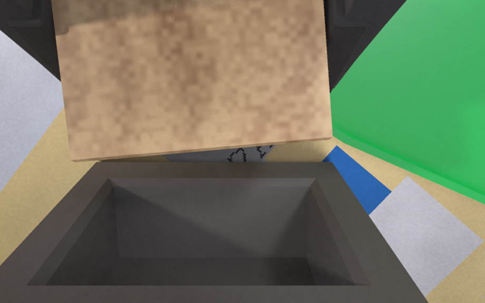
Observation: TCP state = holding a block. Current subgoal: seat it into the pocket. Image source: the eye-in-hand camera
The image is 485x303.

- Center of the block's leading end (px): (208, 142)
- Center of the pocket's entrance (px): (207, 218)
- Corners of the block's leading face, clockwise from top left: (74, 162), (128, 143), (297, 128), (329, 139)
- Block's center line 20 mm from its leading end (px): (200, 59)
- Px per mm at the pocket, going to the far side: 1.6
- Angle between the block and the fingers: 72°
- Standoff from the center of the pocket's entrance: 17.0 mm
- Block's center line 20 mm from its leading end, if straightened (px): (207, 58)
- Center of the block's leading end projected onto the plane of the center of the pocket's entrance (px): (209, 207)

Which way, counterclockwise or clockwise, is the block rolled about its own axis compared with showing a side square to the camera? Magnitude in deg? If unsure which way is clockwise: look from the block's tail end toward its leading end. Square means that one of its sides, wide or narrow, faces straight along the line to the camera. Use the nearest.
3° clockwise

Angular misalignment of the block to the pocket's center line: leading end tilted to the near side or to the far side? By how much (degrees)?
10° to the near side

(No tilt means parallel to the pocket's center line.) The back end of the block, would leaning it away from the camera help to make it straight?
No

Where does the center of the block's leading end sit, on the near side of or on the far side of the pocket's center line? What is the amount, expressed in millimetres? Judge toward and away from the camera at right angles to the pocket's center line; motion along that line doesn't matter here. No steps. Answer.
7.2 mm to the far side

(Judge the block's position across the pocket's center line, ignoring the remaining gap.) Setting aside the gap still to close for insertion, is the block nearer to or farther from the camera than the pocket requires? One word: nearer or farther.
farther
